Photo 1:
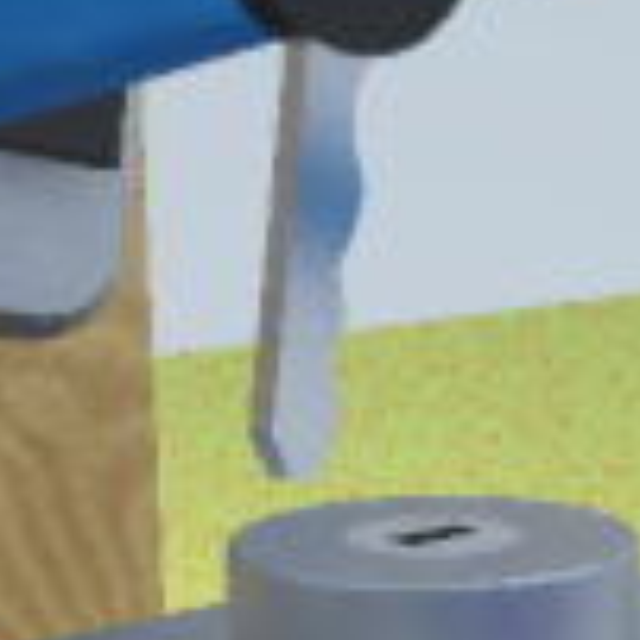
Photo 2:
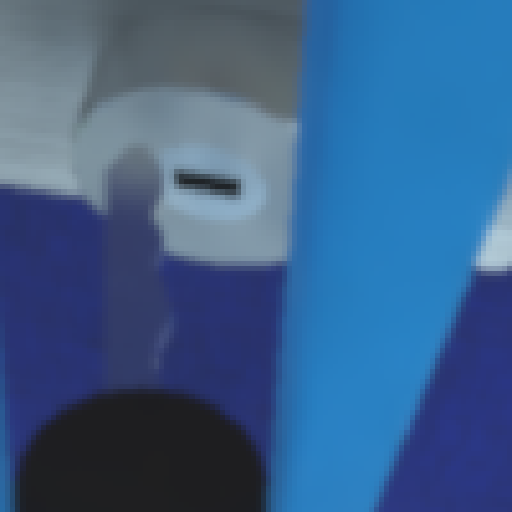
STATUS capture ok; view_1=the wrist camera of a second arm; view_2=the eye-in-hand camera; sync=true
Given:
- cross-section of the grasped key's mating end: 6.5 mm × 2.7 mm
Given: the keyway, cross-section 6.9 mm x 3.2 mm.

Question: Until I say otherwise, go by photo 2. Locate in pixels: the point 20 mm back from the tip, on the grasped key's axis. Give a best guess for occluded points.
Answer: (139, 313)
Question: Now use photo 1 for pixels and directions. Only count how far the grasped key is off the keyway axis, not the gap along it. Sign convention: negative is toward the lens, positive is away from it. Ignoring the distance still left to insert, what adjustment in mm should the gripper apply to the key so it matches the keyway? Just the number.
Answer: -1.8
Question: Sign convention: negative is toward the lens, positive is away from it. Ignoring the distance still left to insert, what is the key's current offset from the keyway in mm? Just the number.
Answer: 1.8
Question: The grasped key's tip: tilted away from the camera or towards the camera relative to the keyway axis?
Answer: towards
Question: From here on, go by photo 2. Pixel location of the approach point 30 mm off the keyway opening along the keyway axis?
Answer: (145, 426)
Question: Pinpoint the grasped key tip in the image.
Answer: (137, 156)
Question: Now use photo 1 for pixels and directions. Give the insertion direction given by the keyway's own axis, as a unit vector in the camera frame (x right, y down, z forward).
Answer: [0.02, 0.96, 0.26]
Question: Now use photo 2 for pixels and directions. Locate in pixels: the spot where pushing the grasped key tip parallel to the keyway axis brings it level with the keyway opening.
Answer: (146, 126)
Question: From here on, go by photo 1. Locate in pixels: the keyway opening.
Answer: (433, 535)
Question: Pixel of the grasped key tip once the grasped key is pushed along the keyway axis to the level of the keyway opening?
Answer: (293, 533)
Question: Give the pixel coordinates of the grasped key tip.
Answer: (291, 480)
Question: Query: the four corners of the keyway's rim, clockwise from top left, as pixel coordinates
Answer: (381, 540), (454, 524), (484, 531), (411, 547)
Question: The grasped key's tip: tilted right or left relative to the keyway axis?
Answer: left
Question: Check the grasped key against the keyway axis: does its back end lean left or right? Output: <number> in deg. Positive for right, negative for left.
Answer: 6.8
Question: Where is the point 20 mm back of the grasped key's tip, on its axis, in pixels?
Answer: (318, 198)
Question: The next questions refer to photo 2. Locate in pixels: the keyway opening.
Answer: (207, 183)
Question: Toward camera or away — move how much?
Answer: 6.7 mm away from the camera.
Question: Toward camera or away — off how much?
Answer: 6.7 mm toward the camera.
